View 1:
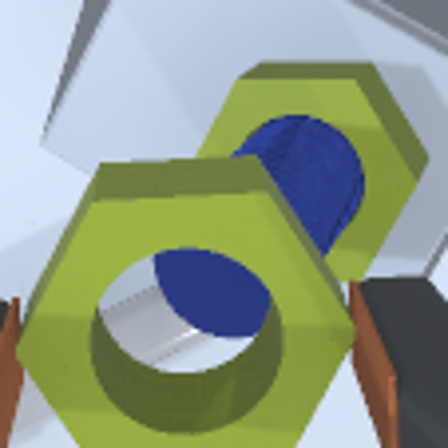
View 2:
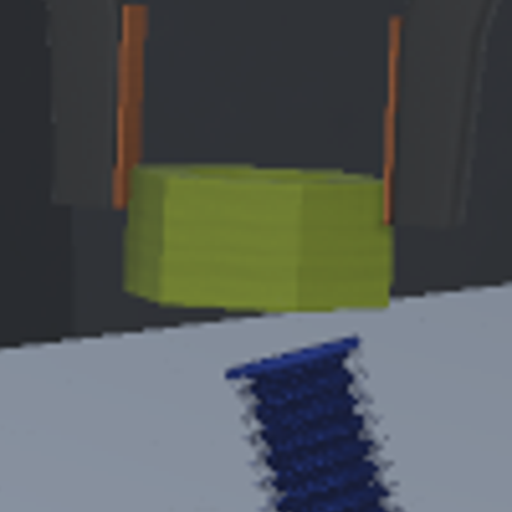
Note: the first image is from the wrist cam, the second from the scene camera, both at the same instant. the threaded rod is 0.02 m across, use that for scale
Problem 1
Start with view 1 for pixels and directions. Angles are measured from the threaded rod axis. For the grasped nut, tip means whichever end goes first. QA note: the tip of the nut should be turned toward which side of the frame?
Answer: Right
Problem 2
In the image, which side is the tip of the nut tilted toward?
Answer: Left
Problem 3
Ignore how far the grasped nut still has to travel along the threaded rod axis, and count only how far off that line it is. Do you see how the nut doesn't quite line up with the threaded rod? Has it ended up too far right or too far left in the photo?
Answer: It's ended up too far left.
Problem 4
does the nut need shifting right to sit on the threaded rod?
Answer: yes
